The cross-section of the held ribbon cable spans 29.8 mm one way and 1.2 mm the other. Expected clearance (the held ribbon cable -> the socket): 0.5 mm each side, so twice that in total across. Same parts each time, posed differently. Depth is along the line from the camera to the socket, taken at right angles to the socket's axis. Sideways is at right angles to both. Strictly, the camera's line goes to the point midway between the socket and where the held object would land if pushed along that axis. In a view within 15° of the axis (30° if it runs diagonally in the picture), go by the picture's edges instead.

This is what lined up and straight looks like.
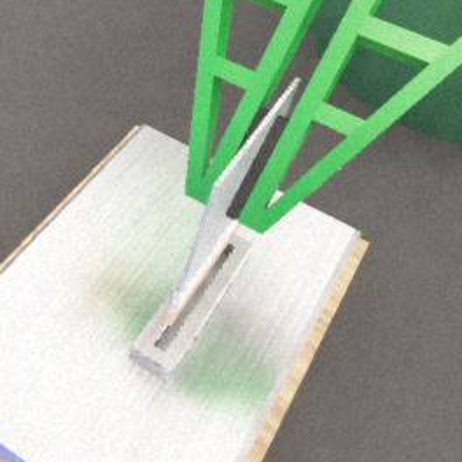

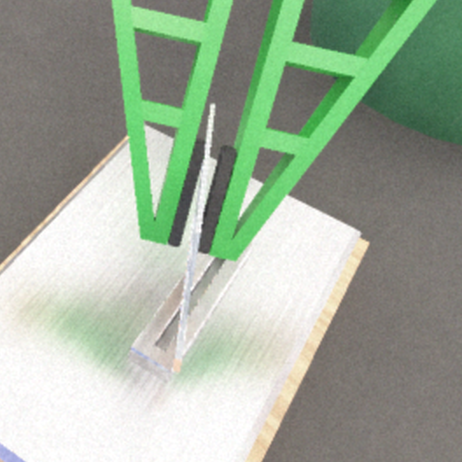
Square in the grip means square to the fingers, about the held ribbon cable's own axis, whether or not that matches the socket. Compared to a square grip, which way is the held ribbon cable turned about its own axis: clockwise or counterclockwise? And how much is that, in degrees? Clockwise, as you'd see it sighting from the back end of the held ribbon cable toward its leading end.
0°
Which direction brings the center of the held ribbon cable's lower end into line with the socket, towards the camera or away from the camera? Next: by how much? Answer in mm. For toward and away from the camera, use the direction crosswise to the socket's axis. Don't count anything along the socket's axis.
5 mm away
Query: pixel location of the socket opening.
(197, 291)

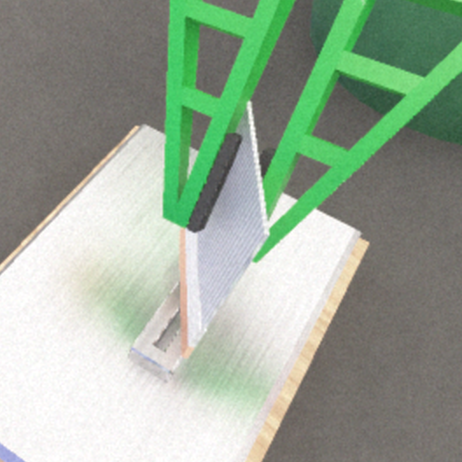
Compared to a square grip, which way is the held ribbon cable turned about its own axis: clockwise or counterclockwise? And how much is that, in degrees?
30° counterclockwise
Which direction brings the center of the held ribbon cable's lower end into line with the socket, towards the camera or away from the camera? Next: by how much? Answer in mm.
2 mm away
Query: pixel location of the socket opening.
(197, 291)

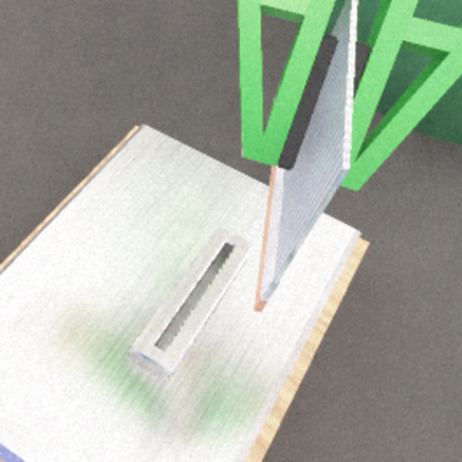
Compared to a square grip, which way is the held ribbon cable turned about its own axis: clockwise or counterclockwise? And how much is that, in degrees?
6° counterclockwise
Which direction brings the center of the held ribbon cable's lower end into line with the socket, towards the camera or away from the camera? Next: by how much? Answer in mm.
2 mm away
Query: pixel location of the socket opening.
(197, 291)

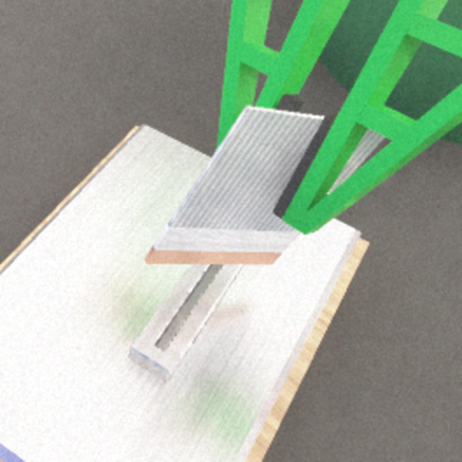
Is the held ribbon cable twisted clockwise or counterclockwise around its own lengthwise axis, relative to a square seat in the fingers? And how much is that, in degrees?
23° clockwise
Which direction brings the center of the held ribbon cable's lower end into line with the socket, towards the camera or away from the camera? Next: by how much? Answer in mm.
2 mm towards
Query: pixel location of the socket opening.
(197, 291)
